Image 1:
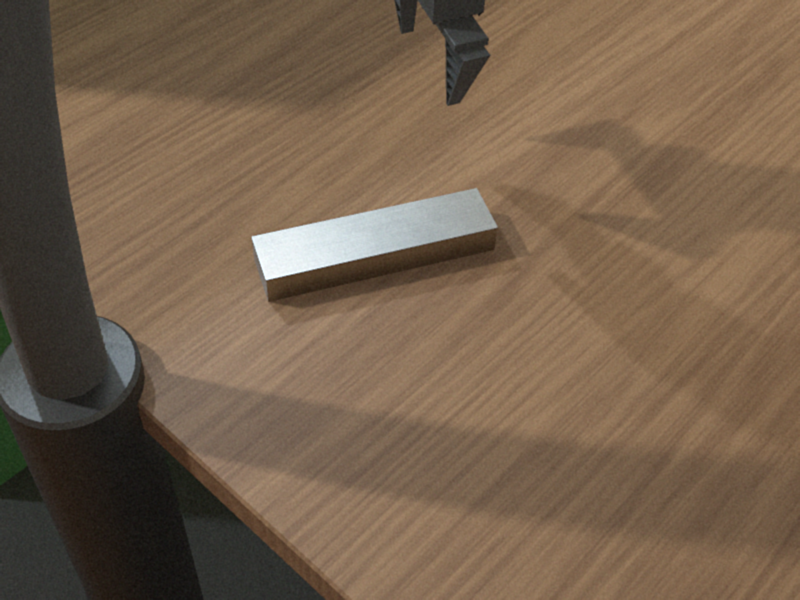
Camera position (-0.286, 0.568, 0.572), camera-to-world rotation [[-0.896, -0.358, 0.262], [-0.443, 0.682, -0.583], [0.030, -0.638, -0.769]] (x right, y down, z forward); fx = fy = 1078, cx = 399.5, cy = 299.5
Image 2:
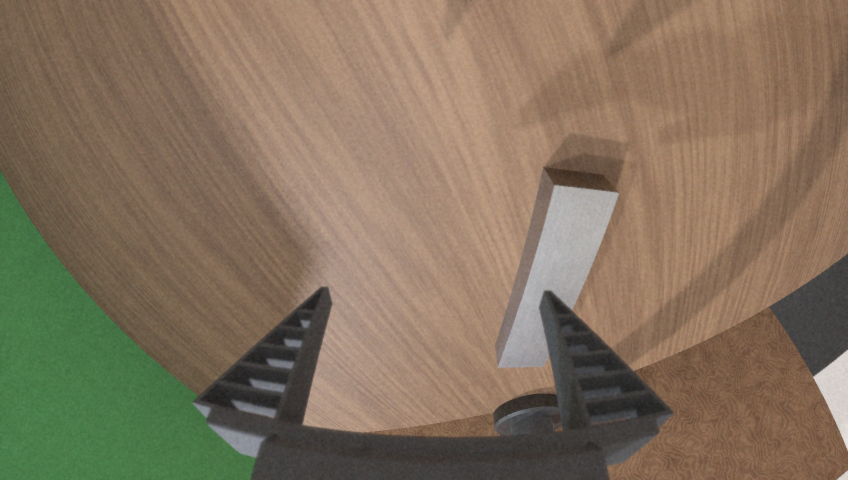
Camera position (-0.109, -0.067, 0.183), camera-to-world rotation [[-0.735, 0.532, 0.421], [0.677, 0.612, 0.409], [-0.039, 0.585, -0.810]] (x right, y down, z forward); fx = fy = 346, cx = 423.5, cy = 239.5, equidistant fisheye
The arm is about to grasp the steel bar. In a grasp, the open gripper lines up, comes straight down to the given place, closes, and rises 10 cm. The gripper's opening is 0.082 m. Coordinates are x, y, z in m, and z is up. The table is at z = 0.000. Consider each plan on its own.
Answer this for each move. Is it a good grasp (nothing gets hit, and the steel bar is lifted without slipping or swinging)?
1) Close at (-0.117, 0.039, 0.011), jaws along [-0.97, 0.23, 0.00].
No
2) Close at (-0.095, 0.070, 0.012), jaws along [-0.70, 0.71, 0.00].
No
